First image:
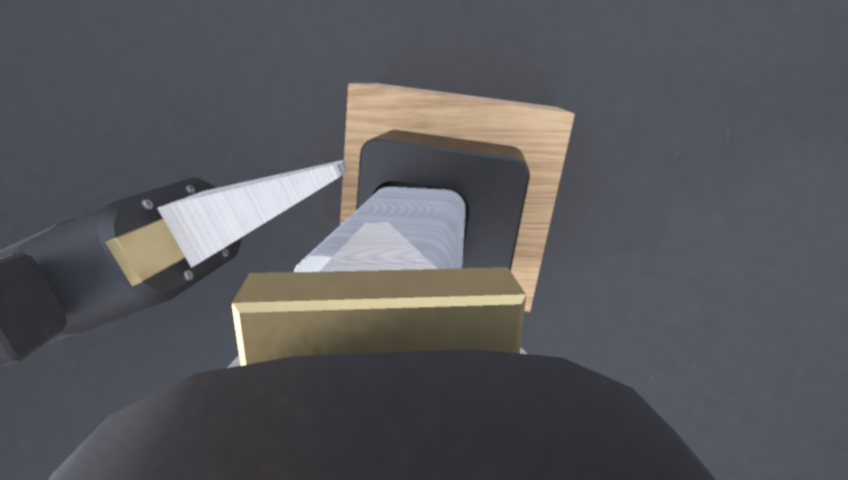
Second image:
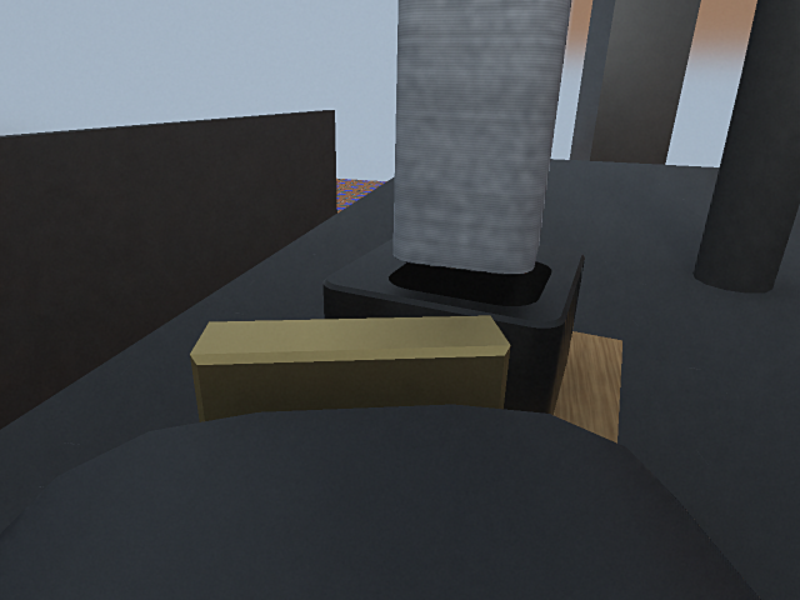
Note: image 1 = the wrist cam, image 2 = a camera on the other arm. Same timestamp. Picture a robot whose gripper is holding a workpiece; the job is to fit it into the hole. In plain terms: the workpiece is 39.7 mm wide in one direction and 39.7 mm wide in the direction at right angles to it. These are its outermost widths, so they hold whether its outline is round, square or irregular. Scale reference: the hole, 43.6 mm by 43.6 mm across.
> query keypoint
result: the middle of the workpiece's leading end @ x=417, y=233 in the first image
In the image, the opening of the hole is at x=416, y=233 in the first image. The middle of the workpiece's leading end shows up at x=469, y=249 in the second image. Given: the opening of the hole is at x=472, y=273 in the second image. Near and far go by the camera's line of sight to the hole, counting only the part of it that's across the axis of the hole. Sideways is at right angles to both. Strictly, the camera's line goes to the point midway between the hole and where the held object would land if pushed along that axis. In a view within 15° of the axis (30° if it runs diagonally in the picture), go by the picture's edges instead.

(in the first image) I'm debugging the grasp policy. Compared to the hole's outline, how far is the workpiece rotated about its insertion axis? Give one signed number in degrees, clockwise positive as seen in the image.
-6°

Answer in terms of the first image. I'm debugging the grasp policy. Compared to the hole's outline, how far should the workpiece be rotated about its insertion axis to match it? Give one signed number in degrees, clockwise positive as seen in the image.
6°

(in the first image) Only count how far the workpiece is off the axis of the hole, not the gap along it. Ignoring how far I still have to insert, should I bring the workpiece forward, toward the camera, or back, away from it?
I should bring it back.

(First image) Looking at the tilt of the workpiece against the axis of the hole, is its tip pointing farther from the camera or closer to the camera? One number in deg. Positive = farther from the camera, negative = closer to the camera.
0
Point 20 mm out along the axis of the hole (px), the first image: x=409, y=247
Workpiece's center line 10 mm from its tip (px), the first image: x=413, y=241
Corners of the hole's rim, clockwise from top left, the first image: x=373, y=177, x=473, y=192, x=458, y=285, x=365, y=269
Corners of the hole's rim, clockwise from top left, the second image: x=376, y=284, x=430, y=245, x=556, y=263, x=533, y=311
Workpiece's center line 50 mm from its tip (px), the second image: x=483, y=67
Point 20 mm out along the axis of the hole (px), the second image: x=478, y=207
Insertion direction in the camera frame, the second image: [-0.03, 0.92, 0.38]
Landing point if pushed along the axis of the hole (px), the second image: x=467, y=271
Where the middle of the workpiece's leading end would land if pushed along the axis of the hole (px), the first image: x=419, y=229
